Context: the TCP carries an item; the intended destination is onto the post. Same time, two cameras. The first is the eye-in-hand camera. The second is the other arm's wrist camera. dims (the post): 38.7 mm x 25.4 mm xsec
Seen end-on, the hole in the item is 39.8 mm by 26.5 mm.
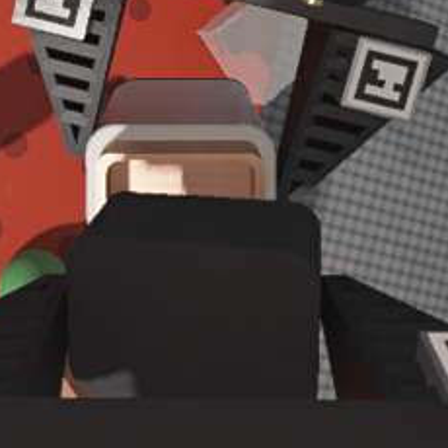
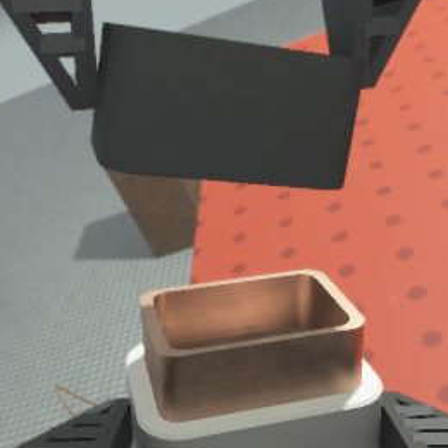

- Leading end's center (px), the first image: [208, 266]
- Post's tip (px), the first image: [180, 208]
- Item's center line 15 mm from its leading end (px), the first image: [195, 305]
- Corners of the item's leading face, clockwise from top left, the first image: [101, 188], [322, 202], [319, 347], [105, 325]
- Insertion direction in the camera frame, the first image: [0.04, -0.09, 1.00]
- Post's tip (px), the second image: [248, 308]
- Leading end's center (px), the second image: [212, 164]
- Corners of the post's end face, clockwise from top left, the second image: [137, 292], [318, 267], [371, 325], [157, 359]
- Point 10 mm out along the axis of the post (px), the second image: [247, 259]
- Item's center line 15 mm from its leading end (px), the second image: [224, 80]
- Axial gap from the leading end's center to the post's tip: 2.8 cm
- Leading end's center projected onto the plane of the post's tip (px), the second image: [217, 306]
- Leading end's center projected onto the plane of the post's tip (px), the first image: [204, 217]
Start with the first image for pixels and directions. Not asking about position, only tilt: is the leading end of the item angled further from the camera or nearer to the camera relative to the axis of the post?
Nearer
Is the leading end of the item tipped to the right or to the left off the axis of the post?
Right
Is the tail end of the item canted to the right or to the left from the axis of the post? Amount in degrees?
Left, 11°
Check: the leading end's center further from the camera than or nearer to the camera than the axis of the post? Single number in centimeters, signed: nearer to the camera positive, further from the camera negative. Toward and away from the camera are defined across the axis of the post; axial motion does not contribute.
-0.2
